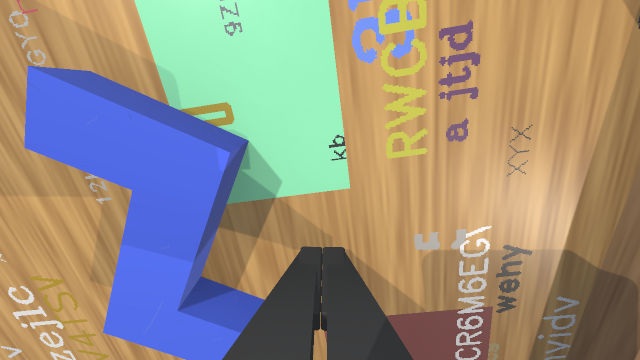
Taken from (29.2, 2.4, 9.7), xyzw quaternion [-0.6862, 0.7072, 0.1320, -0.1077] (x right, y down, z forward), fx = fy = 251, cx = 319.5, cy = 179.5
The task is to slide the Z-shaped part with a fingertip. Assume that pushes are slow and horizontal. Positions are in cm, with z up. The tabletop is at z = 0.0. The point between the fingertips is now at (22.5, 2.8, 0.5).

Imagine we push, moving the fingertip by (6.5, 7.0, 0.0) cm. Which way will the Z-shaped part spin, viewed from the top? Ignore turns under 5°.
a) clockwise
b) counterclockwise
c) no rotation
b
